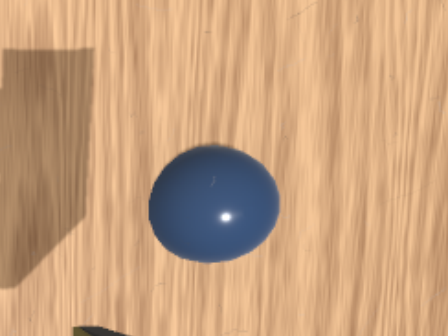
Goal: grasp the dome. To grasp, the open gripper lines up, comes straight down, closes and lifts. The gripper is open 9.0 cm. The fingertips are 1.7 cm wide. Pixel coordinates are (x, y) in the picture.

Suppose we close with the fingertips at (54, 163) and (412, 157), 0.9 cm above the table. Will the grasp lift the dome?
No
